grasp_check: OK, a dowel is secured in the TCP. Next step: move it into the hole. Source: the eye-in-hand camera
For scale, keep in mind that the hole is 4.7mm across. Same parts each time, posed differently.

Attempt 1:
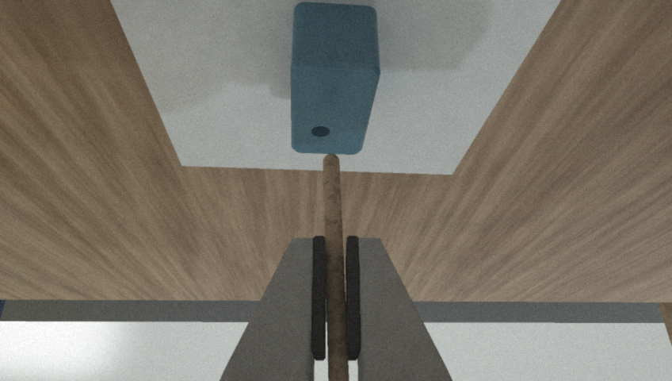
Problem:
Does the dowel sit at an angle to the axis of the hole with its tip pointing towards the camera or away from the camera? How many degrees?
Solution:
0 degrees
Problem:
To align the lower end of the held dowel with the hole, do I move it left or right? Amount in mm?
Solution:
Left, 3 mm
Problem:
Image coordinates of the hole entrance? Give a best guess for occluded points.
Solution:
(320, 131)
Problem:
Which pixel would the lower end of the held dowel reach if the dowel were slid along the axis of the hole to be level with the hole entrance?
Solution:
(330, 129)

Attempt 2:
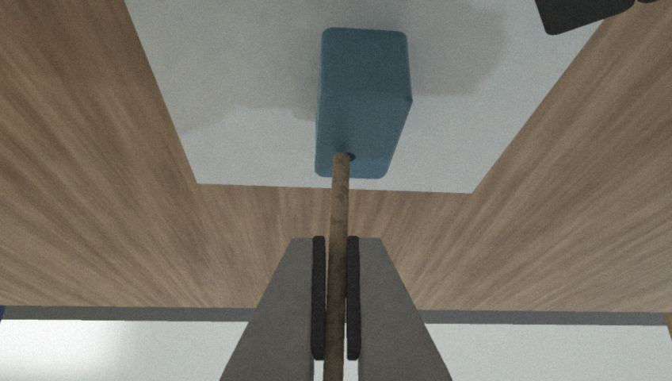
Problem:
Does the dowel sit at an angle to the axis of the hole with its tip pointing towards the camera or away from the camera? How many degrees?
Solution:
Towards, 3 degrees
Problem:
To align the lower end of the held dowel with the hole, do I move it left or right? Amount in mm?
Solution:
Right, 1 mm
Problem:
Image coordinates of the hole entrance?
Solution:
(346, 157)
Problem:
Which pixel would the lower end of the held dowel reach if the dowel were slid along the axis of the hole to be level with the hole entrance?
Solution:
(341, 151)

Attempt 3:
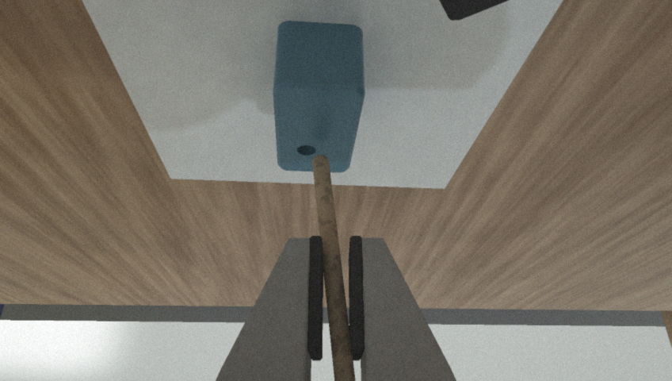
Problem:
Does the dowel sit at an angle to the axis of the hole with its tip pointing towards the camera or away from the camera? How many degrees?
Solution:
Away, 1 degree
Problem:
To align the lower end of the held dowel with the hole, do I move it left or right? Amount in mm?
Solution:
Left, 3 mm
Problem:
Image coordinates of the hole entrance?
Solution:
(306, 150)
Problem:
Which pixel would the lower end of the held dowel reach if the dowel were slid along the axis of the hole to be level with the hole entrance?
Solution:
(320, 147)
